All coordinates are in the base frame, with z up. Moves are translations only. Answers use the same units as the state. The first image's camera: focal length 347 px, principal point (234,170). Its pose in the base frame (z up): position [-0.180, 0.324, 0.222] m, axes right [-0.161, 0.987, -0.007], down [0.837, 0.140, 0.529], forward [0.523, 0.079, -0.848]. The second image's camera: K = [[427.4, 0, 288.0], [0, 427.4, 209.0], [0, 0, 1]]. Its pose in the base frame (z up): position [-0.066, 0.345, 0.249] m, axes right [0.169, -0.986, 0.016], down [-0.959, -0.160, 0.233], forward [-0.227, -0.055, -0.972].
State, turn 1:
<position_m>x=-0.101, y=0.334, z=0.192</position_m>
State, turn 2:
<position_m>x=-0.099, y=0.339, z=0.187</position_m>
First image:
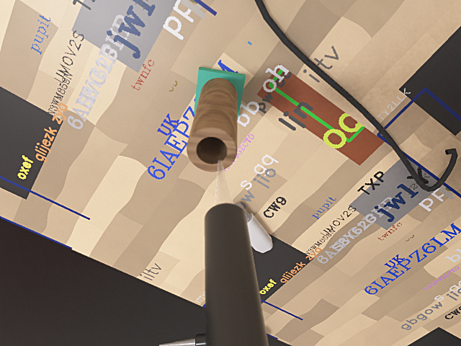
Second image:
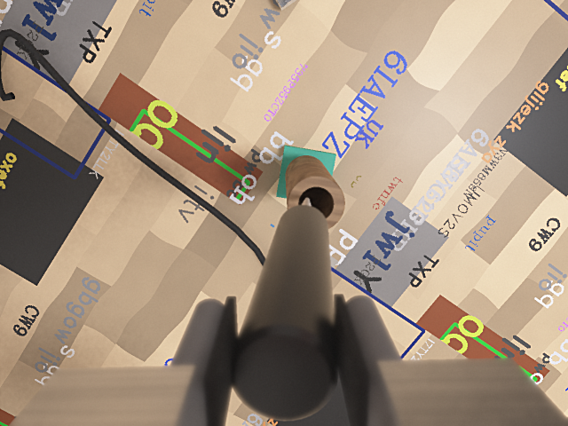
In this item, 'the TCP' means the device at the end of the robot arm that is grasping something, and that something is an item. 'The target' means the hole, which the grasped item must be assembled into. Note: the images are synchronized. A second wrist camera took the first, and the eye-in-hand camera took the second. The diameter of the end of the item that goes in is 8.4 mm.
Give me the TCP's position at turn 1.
x=-0.101, y=0.334, z=0.192
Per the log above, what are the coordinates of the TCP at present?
x=-0.099, y=0.339, z=0.187
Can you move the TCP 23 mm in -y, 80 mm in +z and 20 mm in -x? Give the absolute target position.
x=-0.119, y=0.316, z=0.267
